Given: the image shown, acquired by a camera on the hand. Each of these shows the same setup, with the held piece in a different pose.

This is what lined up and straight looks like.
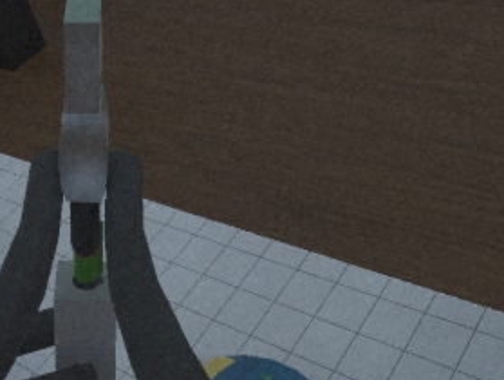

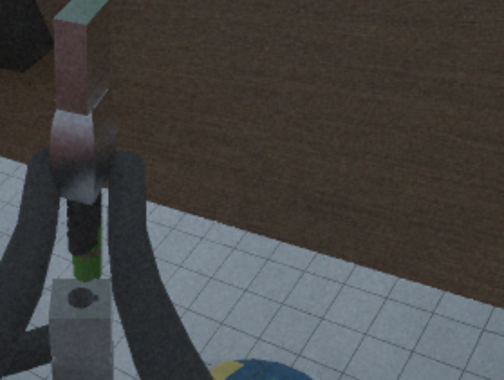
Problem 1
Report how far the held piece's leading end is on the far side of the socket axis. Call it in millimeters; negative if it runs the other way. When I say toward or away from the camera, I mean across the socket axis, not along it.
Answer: 1
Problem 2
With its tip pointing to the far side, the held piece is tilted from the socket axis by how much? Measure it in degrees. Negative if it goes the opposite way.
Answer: 0
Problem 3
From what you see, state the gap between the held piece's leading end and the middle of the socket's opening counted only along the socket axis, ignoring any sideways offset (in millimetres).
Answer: 5

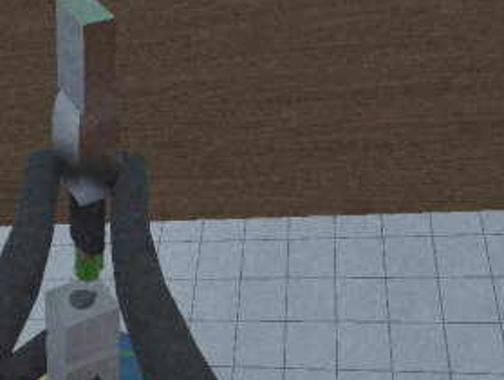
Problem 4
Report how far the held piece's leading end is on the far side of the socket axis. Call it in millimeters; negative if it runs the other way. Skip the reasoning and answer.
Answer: -2
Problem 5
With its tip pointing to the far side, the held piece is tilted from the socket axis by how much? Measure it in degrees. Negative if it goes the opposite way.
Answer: 0
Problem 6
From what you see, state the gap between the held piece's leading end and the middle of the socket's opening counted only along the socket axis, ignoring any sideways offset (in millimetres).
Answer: 8
